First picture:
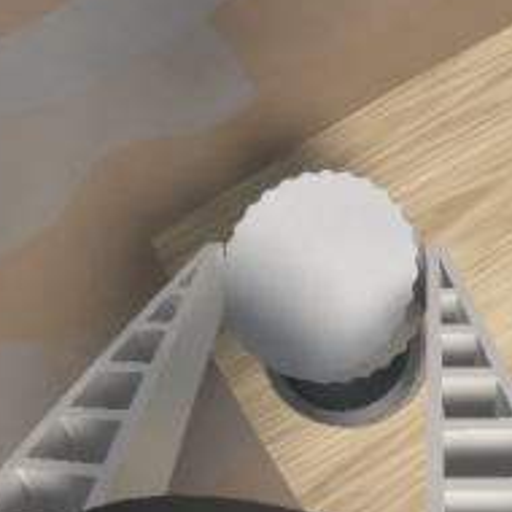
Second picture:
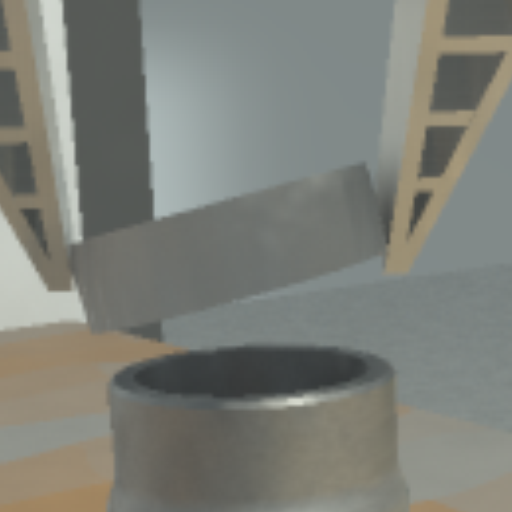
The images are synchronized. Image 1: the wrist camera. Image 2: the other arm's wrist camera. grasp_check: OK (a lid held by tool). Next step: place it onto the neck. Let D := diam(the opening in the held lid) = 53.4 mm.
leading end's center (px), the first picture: (334, 284)
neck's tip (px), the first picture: (340, 342)
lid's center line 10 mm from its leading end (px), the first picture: (322, 276)
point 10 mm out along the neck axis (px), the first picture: (336, 340)
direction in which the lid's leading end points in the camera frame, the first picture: [0.22, 0.25, 0.94]
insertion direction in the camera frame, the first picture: [0.00, 0.15, 0.99]
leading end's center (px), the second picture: (240, 290)
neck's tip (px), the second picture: (252, 370)
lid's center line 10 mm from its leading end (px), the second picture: (225, 238)
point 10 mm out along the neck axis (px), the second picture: (249, 315)
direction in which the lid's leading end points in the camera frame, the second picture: [0.26, 0.94, 0.20]
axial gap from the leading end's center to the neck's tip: 1.22 cm
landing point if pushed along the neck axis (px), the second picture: (243, 353)
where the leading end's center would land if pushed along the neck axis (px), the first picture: (339, 289)
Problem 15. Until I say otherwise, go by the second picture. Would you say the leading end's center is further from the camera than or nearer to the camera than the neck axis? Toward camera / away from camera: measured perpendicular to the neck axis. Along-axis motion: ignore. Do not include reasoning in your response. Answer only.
further
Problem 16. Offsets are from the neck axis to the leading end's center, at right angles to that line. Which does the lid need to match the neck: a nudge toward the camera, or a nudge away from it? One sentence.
It needs a nudge toward the camera.
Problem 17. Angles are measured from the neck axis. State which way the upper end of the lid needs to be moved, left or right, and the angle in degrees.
Right, 13 degrees
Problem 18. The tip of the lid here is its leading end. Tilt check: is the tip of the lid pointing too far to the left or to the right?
right
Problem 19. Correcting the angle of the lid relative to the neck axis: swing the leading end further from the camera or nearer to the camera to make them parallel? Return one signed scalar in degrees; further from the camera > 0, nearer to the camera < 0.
5
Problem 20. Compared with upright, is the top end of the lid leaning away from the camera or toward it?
away
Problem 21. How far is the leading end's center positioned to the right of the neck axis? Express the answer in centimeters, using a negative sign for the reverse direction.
-0.14
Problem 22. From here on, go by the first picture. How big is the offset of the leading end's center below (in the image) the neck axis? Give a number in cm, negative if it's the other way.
-1.64
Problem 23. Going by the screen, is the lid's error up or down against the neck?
The error is up on the screen.
